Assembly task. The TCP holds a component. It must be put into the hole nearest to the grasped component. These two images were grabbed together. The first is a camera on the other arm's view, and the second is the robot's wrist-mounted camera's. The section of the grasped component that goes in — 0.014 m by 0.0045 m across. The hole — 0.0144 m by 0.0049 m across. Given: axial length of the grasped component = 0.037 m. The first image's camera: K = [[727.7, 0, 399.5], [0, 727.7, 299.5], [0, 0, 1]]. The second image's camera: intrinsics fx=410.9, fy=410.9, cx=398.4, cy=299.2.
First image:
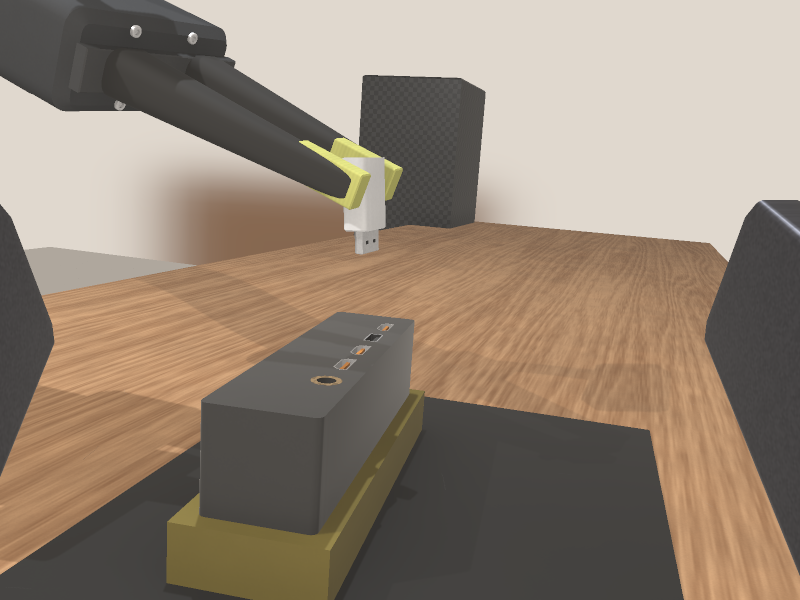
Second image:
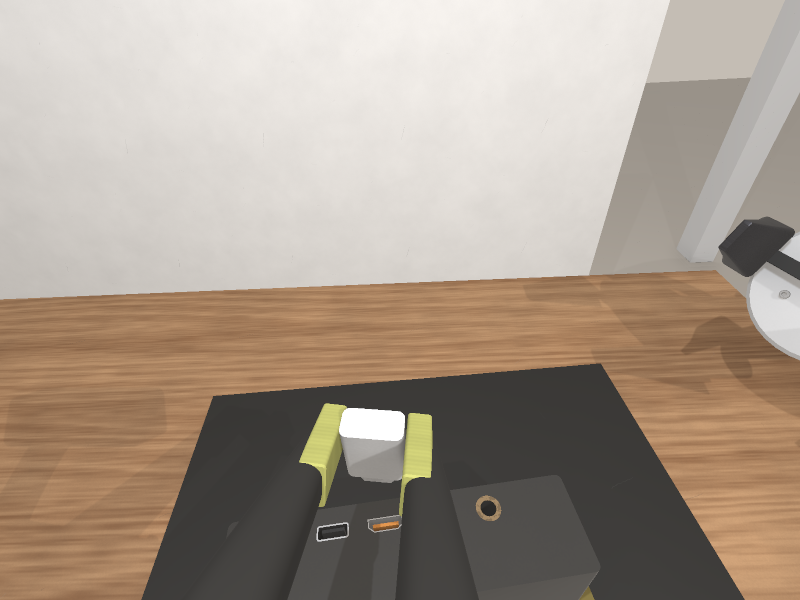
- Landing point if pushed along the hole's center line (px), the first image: [360, 349]
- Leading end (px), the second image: [378, 476]
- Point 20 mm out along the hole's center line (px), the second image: [382, 501]
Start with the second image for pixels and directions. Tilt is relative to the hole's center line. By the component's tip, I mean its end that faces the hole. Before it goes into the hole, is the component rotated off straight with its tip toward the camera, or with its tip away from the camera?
It's rotated with its tip away from the camera.
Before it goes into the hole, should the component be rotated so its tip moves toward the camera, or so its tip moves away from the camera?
It should be rotated so its tip moves toward the camera.
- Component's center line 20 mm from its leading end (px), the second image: [375, 450]
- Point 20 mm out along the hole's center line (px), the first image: [362, 301]
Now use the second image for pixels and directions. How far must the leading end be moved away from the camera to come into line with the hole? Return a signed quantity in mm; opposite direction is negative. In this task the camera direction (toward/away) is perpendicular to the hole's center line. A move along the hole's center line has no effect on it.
0
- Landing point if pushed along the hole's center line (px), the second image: [385, 523]
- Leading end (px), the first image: [365, 252]
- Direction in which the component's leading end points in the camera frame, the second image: [0.02, 0.73, 0.68]
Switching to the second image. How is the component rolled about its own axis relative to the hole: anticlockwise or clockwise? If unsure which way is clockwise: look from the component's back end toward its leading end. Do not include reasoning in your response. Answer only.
Clockwise
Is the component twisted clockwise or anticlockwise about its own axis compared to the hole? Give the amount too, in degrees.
13 degrees clockwise
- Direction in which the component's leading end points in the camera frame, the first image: [0.02, 0.98, 0.19]
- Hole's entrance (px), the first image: [360, 349]
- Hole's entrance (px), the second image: [385, 523]
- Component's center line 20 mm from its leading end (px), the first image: [364, 201]
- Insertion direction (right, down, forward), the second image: [0.05, 0.78, 0.62]
